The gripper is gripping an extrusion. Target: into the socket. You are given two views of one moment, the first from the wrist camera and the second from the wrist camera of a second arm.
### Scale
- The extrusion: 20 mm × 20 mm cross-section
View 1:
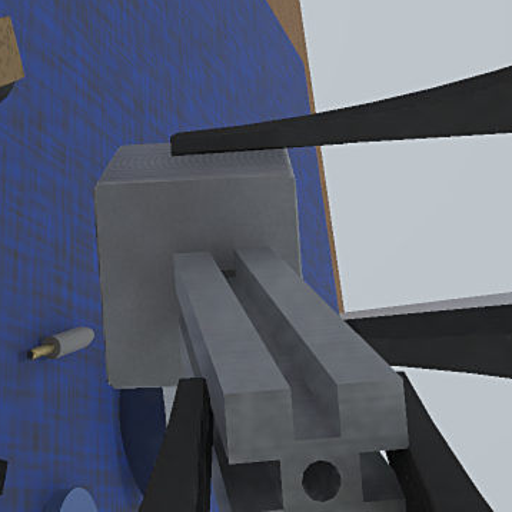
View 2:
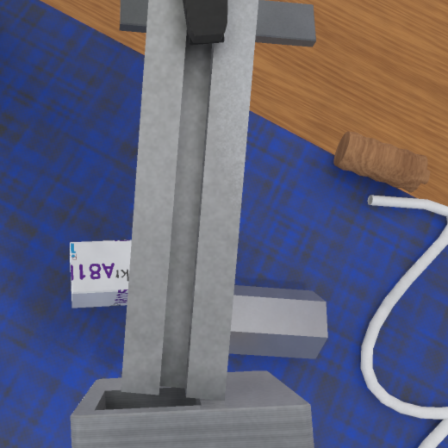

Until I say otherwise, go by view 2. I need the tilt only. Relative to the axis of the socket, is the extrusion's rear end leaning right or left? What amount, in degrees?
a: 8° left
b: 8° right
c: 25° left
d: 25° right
b

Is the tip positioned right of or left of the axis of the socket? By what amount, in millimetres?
5.0 mm right

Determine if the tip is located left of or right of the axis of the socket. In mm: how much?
5.0 mm right

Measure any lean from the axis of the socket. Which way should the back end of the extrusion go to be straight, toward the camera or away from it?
Away from the camera, by 8°.

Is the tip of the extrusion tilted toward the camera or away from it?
away

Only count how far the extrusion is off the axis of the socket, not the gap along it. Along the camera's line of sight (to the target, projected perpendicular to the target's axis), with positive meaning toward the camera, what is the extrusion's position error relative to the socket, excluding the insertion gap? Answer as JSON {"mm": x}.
{"mm": -1.8}

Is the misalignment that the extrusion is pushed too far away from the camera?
Yes
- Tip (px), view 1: (225, 299)
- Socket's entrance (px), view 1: (235, 317)
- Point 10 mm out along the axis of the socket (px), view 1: (235, 337)
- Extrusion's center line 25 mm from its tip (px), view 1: (241, 330)
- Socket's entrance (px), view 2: (148, 397)
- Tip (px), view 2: (171, 380)
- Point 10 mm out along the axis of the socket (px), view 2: (145, 348)
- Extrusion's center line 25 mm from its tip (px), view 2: (180, 262)
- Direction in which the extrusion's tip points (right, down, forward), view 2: [-0.07, 0.99, 0.07]
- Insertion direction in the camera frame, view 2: [0.06, 1.00, -0.07]
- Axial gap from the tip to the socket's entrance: 2.9 mm
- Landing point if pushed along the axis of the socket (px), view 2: (172, 394)
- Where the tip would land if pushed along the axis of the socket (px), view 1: (225, 294)

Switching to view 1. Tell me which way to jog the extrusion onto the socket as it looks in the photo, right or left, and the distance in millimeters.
Right, 2.2 millimeters

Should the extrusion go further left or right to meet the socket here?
right

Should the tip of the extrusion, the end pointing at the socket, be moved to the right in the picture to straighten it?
Yes
